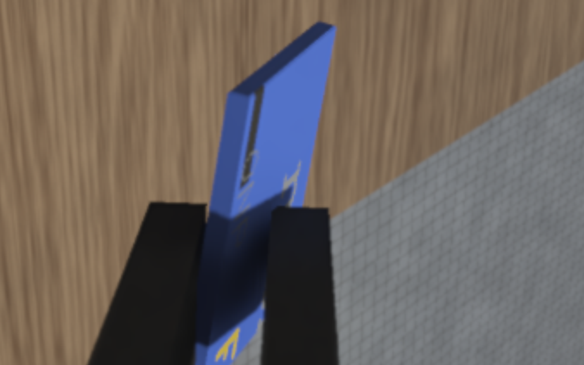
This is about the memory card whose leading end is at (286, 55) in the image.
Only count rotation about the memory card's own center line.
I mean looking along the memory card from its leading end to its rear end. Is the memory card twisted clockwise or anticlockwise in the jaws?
clockwise
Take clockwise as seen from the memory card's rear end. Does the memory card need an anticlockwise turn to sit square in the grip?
no
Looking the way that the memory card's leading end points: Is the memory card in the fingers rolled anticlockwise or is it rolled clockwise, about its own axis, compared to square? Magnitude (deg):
anticlockwise, 19°
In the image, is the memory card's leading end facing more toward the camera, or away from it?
toward
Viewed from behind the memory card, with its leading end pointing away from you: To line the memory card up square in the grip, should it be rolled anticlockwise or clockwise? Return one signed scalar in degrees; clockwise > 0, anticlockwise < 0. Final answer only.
19
